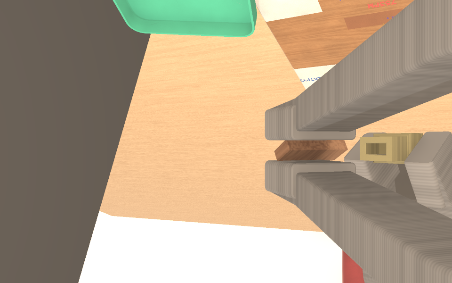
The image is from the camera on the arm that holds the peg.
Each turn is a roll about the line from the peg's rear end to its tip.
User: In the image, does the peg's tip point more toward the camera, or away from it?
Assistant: away
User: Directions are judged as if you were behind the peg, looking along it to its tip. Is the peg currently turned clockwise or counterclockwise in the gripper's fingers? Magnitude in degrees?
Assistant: counterclockwise, 29°
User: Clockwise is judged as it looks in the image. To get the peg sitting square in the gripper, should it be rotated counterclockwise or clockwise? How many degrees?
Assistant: clockwise, 29°
